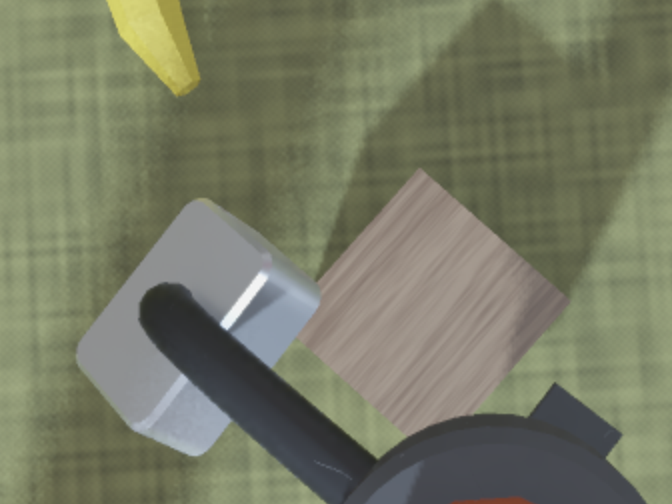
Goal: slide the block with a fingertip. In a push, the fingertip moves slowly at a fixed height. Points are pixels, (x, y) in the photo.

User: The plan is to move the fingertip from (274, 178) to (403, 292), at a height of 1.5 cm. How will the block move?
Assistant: It slides along with almost no turn.
